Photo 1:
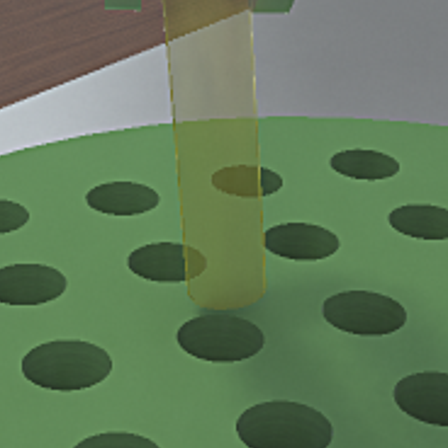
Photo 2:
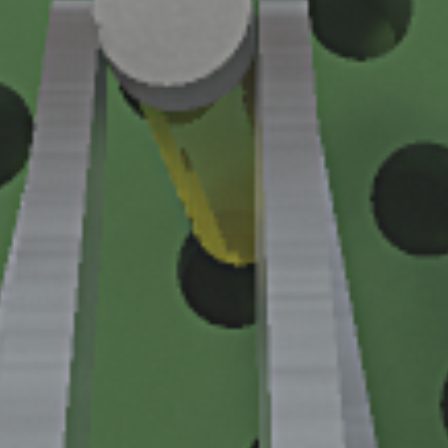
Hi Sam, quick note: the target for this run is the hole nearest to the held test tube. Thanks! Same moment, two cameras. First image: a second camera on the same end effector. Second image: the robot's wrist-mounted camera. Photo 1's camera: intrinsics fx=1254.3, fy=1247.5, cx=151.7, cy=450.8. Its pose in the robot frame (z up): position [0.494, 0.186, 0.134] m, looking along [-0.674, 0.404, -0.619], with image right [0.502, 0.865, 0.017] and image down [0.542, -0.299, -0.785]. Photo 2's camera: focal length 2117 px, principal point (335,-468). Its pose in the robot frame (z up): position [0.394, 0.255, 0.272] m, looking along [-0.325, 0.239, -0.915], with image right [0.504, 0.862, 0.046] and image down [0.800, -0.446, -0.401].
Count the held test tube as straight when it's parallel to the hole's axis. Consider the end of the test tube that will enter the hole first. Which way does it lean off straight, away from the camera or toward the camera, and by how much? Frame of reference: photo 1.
Toward the camera, 10°

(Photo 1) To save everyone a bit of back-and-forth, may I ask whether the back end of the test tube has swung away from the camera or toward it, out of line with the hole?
Away

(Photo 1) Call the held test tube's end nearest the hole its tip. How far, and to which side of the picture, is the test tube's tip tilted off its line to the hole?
7° to the right

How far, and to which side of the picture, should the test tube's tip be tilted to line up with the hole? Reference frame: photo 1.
7° to the left

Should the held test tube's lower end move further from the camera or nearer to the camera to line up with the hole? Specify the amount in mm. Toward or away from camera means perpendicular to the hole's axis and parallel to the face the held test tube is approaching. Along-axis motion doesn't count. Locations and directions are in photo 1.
nearer, 5.0 mm

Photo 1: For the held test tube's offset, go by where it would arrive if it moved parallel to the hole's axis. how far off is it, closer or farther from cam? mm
farther, 5.0 mm
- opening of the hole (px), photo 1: (220,337)
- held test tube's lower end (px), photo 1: (227,296)
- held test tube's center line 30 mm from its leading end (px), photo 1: (211,66)
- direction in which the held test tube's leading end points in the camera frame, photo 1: [0.09, 0.88, 0.47]
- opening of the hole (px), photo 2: (233,268)
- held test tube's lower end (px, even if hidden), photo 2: (243,214)
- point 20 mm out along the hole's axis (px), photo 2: (234,250)
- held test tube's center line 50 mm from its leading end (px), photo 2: (181,37)
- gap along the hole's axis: 3.4 mm
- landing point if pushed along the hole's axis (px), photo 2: (243,217)
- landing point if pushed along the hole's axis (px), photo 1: (226,317)
